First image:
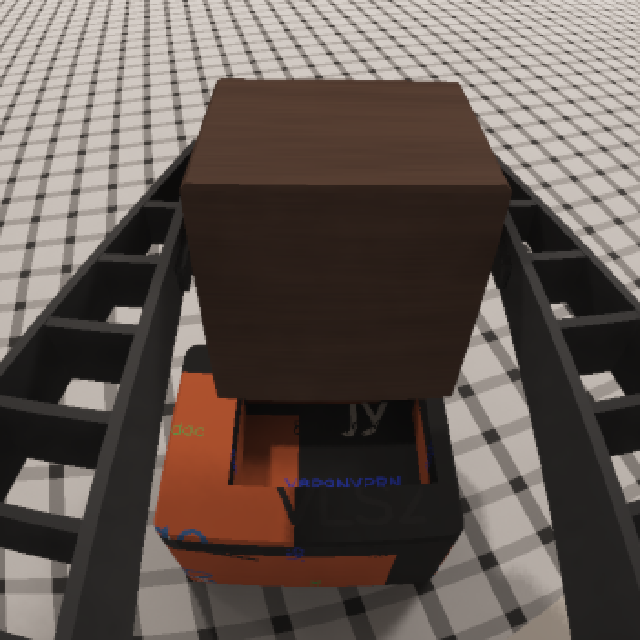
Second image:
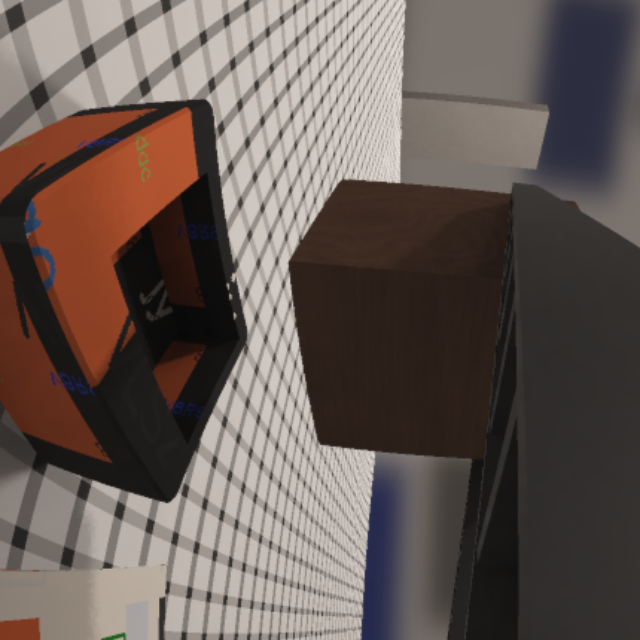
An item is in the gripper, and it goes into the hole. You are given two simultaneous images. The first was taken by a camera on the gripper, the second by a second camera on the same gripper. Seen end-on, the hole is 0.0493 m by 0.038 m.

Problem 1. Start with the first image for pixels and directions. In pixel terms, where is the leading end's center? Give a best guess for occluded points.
(333, 336)
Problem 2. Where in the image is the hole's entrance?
(331, 421)
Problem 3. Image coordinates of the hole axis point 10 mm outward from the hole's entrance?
(332, 401)
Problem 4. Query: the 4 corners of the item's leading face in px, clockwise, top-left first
(238, 280), (424, 281), (446, 396), (222, 397)
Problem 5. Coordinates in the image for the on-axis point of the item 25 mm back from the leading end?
(337, 252)
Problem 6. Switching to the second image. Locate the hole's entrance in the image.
(189, 308)
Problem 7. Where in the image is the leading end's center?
(323, 312)
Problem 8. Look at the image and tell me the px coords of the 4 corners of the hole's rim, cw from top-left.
(110, 256), (207, 171), (239, 338), (187, 444)
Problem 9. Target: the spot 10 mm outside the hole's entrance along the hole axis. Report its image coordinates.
(227, 312)
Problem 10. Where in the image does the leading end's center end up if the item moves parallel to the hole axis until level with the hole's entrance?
(195, 299)
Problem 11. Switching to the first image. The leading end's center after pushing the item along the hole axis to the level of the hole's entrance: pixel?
(330, 411)
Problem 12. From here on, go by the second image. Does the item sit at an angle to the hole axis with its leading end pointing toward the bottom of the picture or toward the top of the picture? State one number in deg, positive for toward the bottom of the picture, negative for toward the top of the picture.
-0.7
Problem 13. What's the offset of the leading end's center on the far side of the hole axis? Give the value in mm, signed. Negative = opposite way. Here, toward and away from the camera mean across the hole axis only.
+2
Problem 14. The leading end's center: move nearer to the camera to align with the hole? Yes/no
yes
